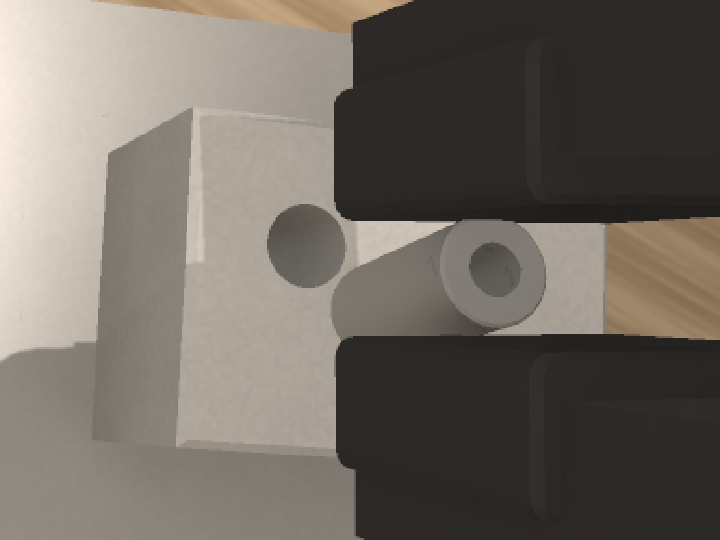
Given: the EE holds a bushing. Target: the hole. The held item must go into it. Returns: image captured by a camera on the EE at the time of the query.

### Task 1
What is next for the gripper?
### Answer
Swing the bushing's tail end 6 degrees toward the bottom of the picture, pivoting on its tip. Shift the bushing 6.9 mm toward the top of the picture and 12.4 mm to the far side. Then slide it straight in.
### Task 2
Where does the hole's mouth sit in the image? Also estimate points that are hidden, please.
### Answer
(306, 245)
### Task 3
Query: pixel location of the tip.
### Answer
(377, 313)
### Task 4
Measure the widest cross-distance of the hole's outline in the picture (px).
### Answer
84 px
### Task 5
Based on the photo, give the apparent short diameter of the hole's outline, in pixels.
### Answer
77 px
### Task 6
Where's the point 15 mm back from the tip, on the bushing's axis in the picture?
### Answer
(478, 275)
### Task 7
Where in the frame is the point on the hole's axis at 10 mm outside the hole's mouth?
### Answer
(349, 235)
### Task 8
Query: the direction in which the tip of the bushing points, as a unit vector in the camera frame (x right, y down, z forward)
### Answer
[-0.22, 0.22, 0.95]
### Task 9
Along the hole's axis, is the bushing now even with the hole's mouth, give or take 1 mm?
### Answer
no
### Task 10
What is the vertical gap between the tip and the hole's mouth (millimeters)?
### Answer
37.2 mm
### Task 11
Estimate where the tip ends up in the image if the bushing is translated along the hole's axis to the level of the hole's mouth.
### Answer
(207, 334)
